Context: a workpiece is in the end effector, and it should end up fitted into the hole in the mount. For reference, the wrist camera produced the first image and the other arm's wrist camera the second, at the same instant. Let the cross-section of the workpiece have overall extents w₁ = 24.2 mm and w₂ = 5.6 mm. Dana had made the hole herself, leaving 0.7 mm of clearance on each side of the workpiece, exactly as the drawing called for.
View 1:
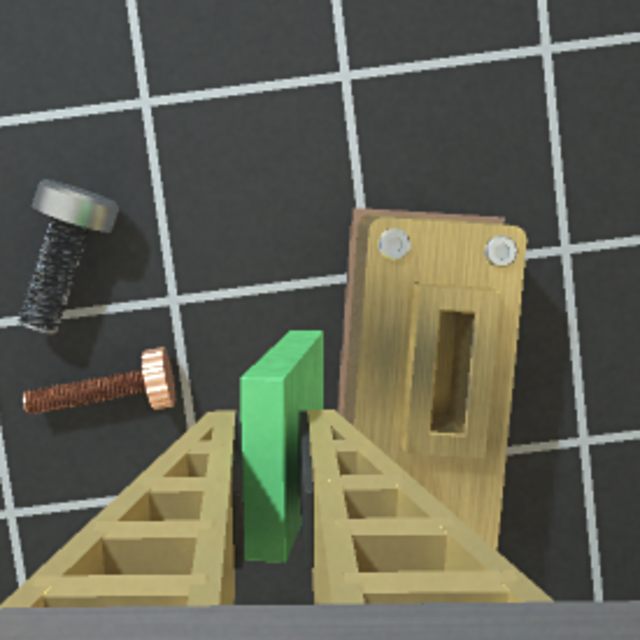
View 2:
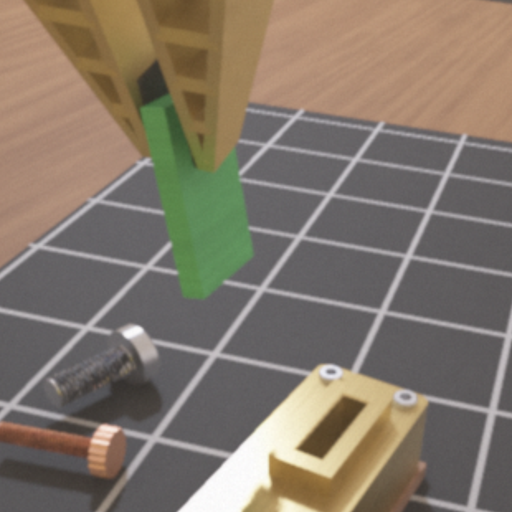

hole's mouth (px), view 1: (452, 373)
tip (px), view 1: (307, 399)
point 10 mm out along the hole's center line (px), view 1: (463, 383)
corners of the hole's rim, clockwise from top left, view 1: (441, 311), (475, 313), (464, 434), (430, 432)
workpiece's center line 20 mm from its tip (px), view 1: (289, 428)
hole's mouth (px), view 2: (333, 424)
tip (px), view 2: (220, 276)
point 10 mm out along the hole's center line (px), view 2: (335, 392)
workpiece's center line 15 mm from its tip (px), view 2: (207, 215)
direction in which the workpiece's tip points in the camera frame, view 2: [0.10, 0.84, 0.54]
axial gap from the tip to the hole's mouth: 32.0 mm
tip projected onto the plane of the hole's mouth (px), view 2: (223, 385)
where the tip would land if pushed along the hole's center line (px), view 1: (300, 364)
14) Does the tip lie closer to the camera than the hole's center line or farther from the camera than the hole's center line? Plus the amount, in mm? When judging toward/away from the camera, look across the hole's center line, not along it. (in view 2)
15.5 mm farther
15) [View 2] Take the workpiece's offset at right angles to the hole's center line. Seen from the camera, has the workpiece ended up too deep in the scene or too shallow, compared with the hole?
Too deep
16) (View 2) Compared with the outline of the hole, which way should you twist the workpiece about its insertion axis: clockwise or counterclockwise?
Twist it clockwise.
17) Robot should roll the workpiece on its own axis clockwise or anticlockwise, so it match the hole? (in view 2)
clockwise
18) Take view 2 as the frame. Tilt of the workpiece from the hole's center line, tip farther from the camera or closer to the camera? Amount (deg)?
5° closer
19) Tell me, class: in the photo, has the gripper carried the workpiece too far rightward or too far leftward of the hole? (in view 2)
It has carried it too far leftward.
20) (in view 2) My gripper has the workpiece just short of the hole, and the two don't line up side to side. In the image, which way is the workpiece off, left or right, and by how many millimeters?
Left, 27.7 mm
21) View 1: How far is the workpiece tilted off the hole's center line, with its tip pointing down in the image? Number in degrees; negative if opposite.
+1
